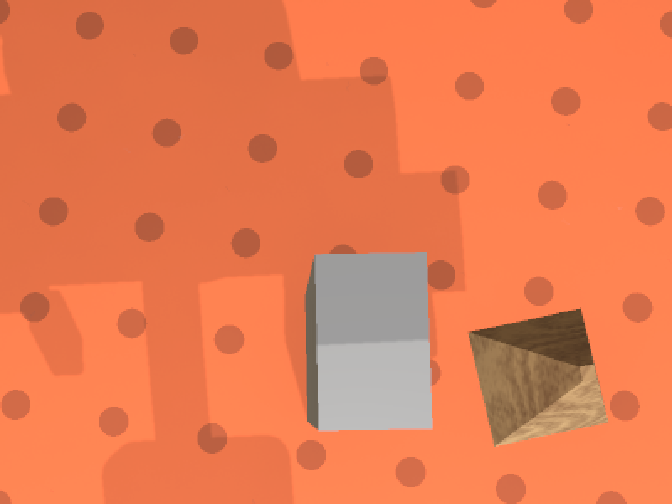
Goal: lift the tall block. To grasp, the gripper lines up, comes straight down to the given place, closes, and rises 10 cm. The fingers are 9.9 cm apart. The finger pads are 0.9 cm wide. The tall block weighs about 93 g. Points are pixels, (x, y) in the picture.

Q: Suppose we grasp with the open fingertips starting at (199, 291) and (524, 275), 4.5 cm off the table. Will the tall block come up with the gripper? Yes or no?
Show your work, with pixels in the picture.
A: Way in: clear.
The fingers overlap it by 3.3 cm from their tips.
Width at the pads: 2.9 cm
Once gripped, the pads press on it head-on.
Weight: about 93 g
Center of mass: (357, 350), 2.1 cm horizontally from the middle of where it's gripped
The pads can hold that.
Answer: Yes
